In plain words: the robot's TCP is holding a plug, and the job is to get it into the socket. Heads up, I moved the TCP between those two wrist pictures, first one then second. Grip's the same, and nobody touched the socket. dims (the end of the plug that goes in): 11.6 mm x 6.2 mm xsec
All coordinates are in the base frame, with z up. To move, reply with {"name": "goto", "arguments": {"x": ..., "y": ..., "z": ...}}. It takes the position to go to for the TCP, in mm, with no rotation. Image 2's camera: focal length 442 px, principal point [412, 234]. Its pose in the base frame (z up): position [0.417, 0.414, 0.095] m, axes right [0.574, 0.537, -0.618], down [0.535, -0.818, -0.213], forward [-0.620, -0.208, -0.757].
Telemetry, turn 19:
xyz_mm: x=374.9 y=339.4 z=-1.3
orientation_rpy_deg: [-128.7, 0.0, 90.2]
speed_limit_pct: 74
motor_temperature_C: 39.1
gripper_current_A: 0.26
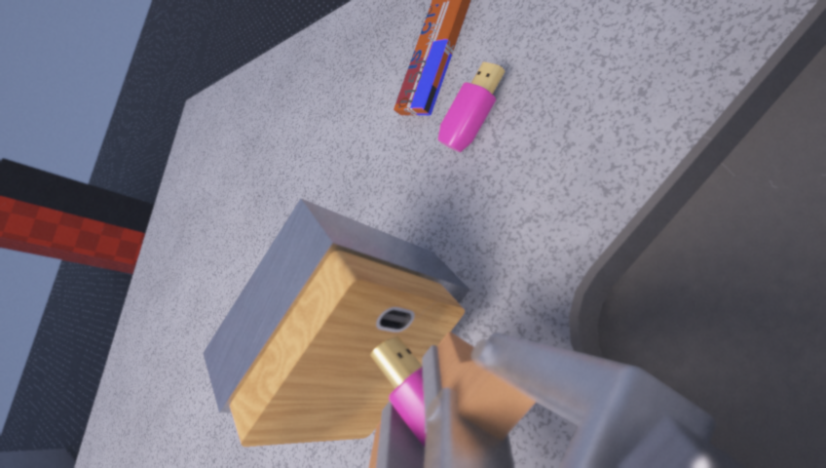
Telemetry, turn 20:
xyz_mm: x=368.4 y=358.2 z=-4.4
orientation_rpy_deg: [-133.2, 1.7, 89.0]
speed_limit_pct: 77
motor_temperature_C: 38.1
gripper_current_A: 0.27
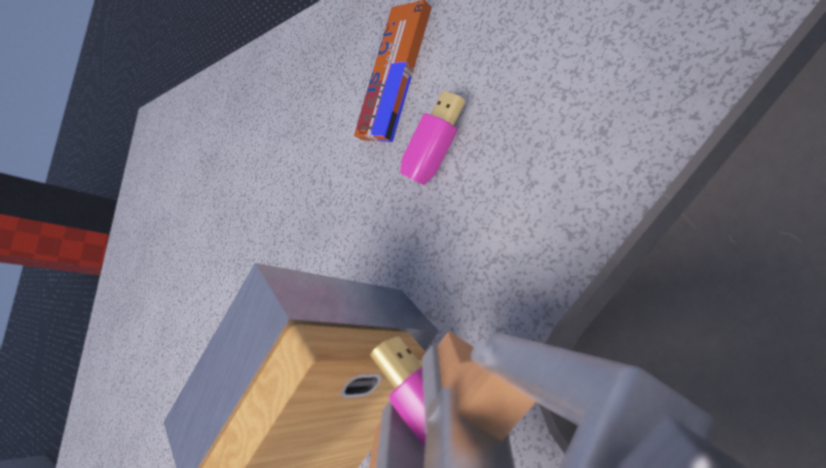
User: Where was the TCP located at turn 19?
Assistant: x=374.9 y=339.4 z=-1.3
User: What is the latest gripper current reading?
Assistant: 0.27 A
